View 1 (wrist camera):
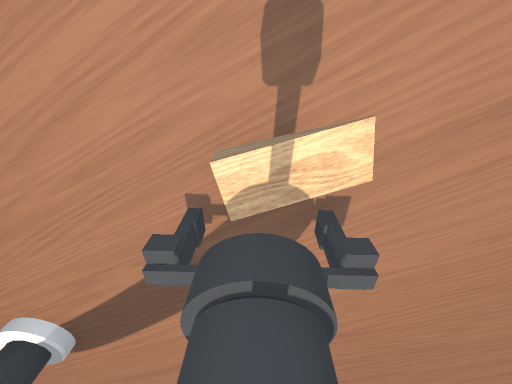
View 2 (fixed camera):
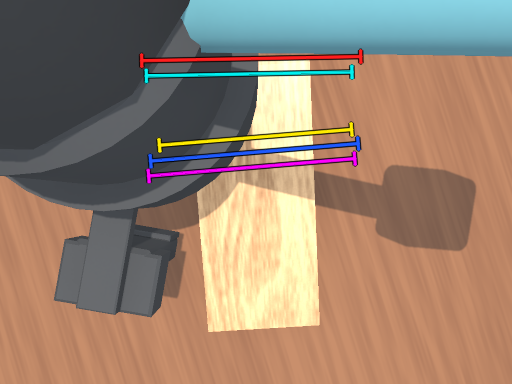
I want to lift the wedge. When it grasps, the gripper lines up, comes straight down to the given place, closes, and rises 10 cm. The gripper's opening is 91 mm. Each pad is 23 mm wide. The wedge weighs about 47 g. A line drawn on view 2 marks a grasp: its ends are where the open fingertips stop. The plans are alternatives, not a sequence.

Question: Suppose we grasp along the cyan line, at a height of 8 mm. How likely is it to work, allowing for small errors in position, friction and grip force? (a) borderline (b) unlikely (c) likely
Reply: c

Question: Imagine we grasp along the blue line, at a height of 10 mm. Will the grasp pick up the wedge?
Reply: Yes

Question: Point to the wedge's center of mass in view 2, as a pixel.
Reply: (254, 167)
